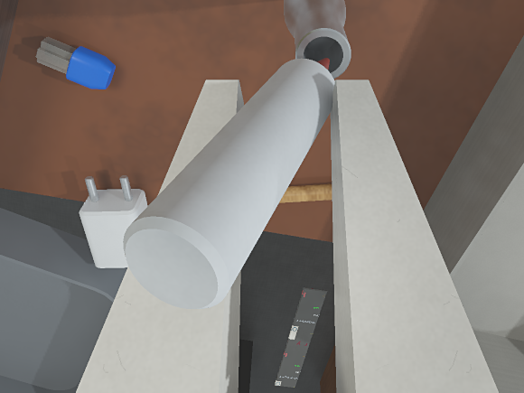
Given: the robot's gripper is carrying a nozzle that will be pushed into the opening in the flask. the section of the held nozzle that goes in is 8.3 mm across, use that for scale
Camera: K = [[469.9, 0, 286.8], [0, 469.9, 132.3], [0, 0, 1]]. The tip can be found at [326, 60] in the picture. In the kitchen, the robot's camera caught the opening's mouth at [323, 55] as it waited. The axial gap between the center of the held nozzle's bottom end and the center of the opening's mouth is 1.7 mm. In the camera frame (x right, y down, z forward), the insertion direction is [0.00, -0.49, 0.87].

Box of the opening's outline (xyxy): [303, 36, 343, 74]
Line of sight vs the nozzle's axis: 24.3°
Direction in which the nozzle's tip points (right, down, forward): [0.32, -0.46, 0.83]
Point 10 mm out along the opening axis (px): [326, 70]
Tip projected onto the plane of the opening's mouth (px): [325, 58]
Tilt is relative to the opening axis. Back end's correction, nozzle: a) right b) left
a
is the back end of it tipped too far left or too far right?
left
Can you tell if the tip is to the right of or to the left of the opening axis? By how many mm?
Right, 0.5 mm
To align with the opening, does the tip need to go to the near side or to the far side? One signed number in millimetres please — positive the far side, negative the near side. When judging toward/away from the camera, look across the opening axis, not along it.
-0.8
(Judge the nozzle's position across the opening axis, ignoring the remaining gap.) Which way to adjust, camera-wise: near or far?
Near.
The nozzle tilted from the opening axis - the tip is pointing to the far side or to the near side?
Far side
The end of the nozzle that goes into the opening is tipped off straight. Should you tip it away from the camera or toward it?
toward
